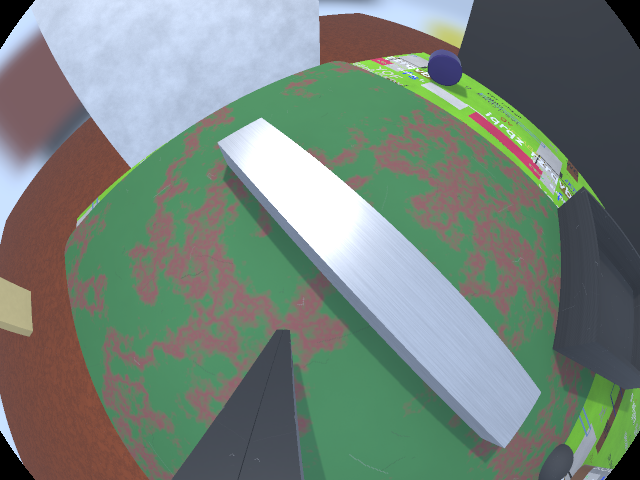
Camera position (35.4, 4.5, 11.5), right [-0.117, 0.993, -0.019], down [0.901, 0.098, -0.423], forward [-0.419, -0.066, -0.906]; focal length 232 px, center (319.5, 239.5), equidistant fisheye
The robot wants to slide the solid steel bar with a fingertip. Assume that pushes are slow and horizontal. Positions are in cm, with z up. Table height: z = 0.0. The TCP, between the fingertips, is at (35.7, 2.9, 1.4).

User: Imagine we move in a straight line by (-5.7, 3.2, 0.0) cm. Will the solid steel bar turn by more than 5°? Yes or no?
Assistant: Yes

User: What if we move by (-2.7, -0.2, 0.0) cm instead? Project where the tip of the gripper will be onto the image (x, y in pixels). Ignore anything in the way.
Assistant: (290, 282)
